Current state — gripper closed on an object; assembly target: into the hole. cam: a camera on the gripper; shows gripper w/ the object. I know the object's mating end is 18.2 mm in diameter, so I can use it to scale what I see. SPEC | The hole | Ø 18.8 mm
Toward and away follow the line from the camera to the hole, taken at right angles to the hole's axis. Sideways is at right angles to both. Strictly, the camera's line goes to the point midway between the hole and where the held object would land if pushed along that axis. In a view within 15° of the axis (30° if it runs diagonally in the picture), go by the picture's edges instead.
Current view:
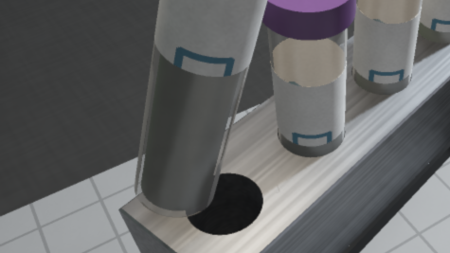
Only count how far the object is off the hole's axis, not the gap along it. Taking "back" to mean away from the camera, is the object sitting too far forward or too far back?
too far back

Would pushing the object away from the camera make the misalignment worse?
Yes

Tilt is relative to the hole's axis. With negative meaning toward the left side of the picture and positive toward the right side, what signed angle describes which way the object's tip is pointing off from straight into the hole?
-18°

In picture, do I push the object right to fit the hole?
Yes
